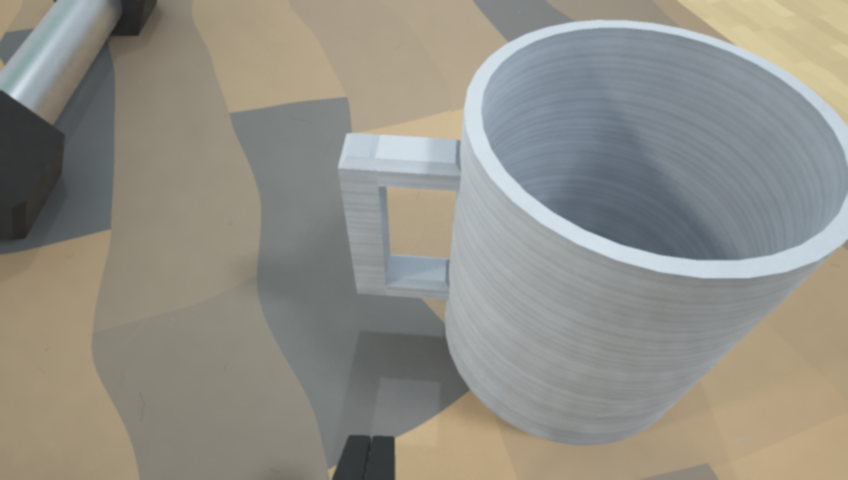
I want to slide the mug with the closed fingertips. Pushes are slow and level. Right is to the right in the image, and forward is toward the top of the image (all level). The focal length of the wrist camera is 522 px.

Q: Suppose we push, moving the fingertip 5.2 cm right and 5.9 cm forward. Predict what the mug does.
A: It slides along with almost no turn.
